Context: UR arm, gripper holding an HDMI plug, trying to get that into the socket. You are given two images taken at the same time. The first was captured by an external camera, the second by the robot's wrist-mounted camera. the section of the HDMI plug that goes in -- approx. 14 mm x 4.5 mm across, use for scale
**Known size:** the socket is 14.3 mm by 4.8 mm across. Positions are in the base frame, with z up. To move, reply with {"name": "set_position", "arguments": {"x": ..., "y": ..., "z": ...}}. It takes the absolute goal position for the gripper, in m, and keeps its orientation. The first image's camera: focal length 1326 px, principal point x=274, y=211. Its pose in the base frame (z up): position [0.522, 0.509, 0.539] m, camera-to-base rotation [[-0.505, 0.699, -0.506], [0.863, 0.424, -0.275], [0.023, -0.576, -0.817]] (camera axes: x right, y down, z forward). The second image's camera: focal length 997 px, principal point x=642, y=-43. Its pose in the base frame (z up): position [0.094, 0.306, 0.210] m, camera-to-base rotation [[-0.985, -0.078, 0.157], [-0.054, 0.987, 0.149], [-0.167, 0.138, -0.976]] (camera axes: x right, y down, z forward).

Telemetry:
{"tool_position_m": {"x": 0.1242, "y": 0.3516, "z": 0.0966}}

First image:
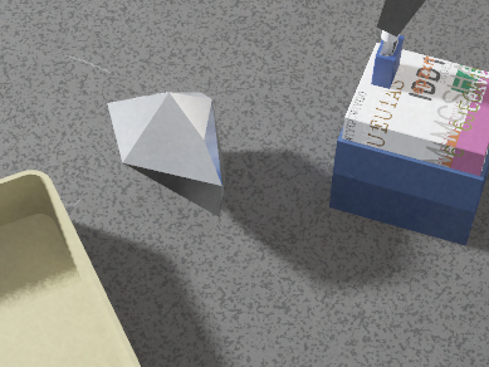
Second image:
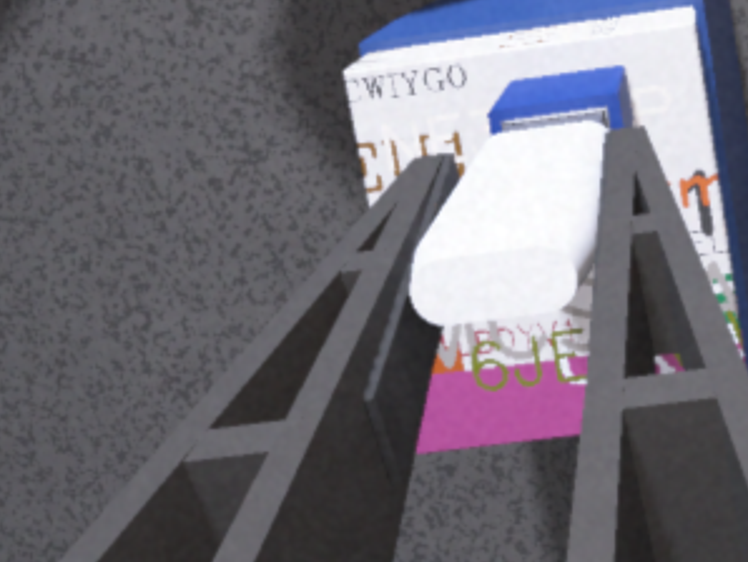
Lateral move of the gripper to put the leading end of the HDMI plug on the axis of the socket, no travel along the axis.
{"name": "set_position", "arguments": {"x": 0.1242, "y": 0.3516, "z": 0.0966}}
